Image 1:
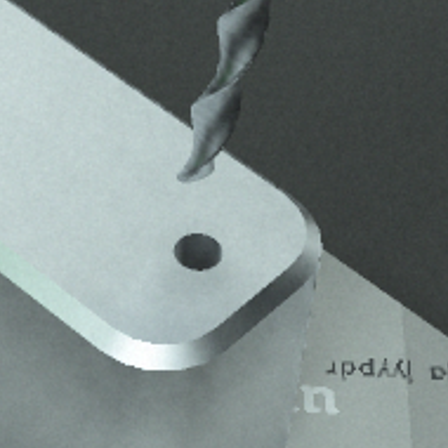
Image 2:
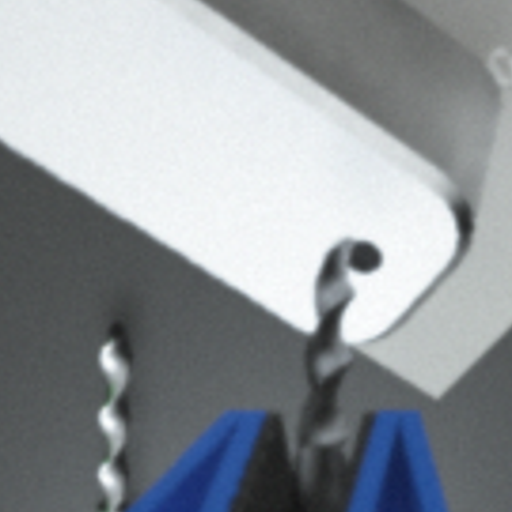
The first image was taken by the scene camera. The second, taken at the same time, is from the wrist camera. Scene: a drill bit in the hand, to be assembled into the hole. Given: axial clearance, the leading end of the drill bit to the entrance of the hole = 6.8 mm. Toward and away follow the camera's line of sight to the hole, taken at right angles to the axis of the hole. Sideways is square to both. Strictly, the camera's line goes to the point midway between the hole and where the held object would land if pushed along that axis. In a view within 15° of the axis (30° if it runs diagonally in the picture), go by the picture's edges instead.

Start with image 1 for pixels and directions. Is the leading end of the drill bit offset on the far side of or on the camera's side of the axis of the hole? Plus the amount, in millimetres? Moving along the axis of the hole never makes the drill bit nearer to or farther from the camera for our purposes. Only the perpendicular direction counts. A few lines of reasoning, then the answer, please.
Image 1: leading end at (195, 172), hole at (198, 251)
Image 2: leading end at (338, 248), hole at (362, 256)
Let g be the gap along the axis, d the offset away from image 1's camera, and s the offset to the right in image 1
s ≈ -1.2 mm
In image 1 it looks 8.5 mm out along the axis: 0.66 g + 0.75 d = 8.5
In image 2 it looks 0.0 mm out along the axis: 0.56 g - 0.78 d - 0.27 s = 0.0
Solving: g = 6.8 mm, d = 5.3 mm
=> far side, 5.3 mm
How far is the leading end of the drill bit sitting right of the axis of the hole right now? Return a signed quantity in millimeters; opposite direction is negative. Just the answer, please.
-1.2
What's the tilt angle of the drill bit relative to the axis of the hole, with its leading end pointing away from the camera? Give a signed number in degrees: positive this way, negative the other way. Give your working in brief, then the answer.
Leading end at (195, 172)
20 mm back along its center line: (237, 41)
If it were straight, that would be at (210, 36)
The difference has a component of 0.7 px towards the camera
At about 6.66 px/mm, that's 0.7 / 6.66 = 0.1 mm
Its back end leans asin(0.1 / 20) = 0° that way
=> 0
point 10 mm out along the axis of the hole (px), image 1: (205, 189)
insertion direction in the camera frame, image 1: [-0.11, 0.72, 0.69]
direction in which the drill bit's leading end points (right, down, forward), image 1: [-0.25, 0.69, 0.68]
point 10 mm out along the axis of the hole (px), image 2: (347, 301)
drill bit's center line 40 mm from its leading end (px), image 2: (320, 468)
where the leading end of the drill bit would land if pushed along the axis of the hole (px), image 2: (349, 219)
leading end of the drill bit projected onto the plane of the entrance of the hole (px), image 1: (191, 214)
